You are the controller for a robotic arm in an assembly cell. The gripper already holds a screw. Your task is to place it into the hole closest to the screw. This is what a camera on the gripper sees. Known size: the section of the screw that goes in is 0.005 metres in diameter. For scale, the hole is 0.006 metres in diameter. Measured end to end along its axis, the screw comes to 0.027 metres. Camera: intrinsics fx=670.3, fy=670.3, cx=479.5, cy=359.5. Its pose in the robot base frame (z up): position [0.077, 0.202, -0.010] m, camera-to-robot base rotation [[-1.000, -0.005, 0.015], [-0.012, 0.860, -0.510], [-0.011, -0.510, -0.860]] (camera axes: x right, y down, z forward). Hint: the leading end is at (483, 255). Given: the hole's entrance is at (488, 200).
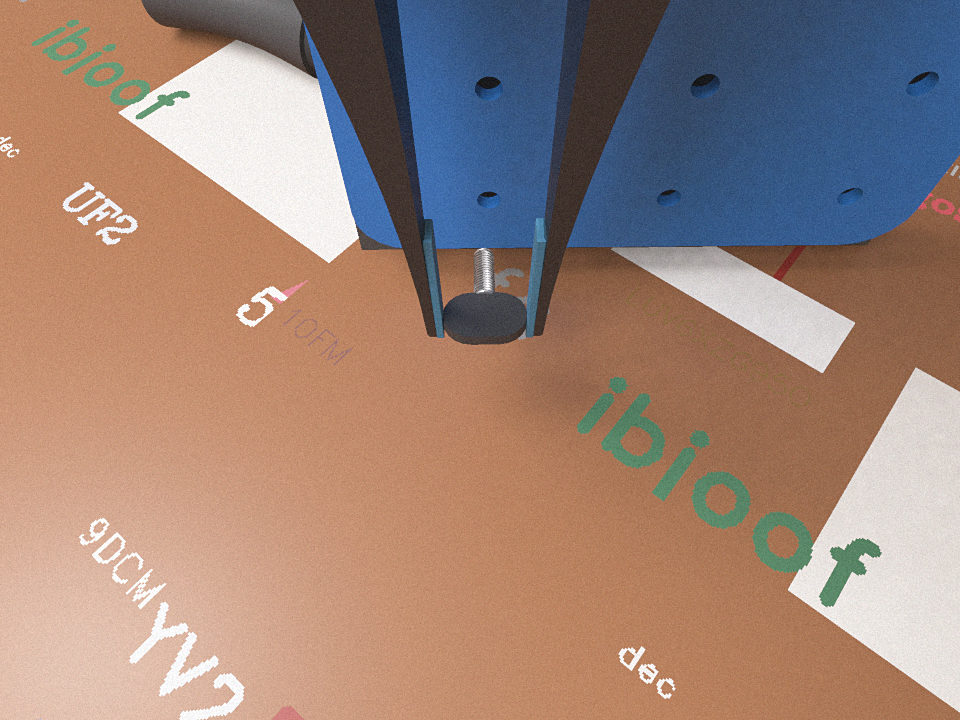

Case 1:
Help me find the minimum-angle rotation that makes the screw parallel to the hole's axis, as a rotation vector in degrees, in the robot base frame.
[-7, 0, 0]

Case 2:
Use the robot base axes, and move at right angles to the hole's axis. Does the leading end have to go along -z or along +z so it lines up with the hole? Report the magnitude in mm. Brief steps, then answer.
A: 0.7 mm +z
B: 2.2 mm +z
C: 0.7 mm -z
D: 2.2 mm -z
Move right ≈ 1.4 mm, along [-1.00, -0.01, 0.00]
Move to the far side ≈ -0.7 mm, along [0.00, 0.00, -1.00]
z: 1.4 × 0.0 + -0.7 × -1.0 = 0.7 mm
=> A

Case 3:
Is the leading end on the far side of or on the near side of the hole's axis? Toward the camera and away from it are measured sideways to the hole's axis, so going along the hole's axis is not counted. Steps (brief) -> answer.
Leading end at (483, 255), hole at (488, 200)
Gap along the axis ≈ 17.3 mm
Pushed straight in, it lands at (483, 202)
Its miss has a component of 1.9 px to the far side
Scale that way ≈ 2.81 px/mm
Offset = 1.9 / 2.81 = 0.7 mm
=> far side

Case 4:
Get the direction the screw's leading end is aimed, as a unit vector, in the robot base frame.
[0.02, -0.99, -0.12]

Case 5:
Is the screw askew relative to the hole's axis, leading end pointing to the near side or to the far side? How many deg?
7° to the far side

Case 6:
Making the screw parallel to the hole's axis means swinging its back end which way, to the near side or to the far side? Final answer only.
far side
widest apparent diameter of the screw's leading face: 20 px
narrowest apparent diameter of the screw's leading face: 15 px
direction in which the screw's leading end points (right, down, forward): [-0.01, -0.79, 0.61]
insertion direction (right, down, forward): [0.00, -0.86, 0.51]
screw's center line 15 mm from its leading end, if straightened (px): (484, 306)
